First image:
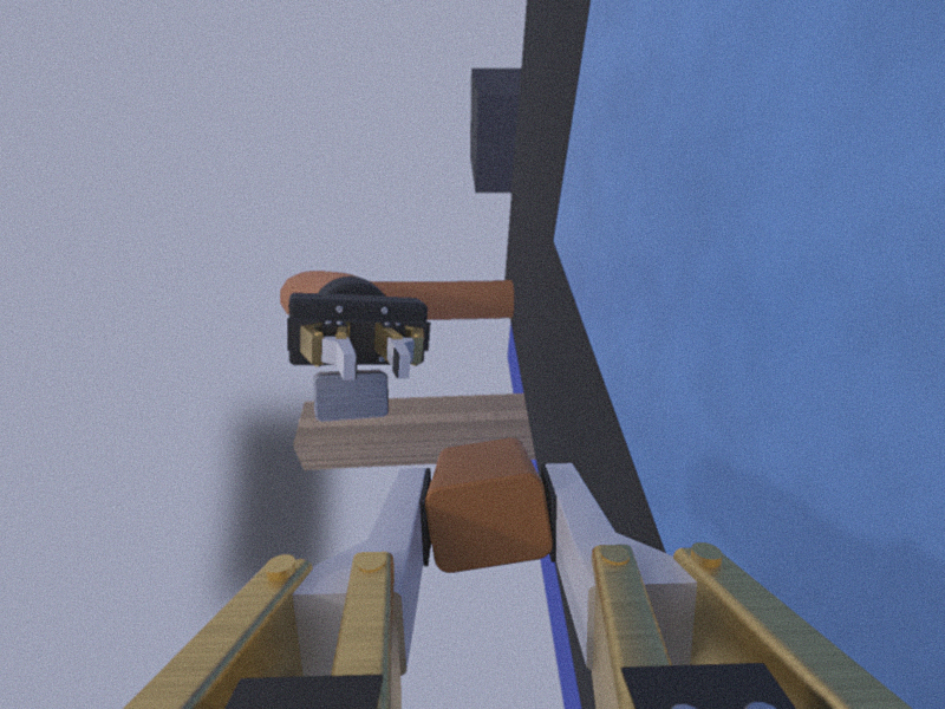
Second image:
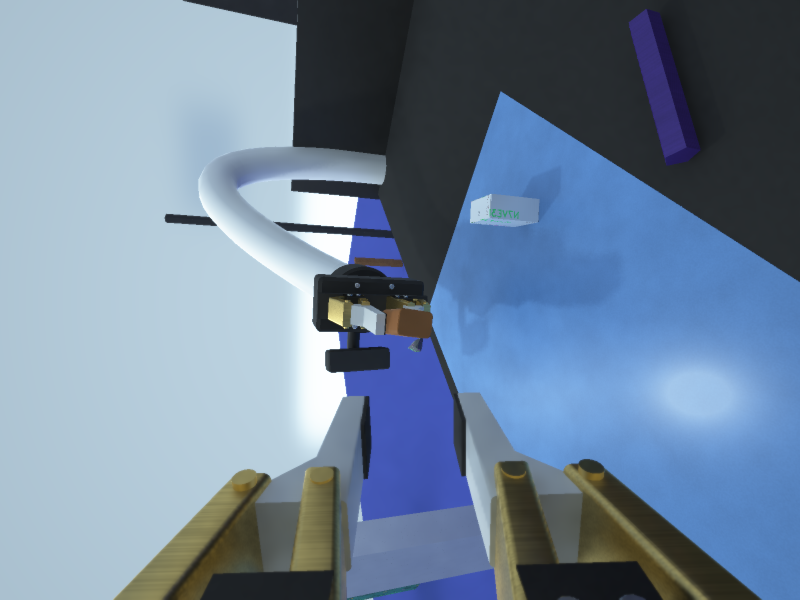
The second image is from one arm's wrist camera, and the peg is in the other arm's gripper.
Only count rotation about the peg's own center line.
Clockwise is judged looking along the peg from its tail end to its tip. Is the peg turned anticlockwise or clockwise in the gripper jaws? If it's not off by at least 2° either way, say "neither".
anticlockwise
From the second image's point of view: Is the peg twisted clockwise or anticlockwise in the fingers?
clockwise
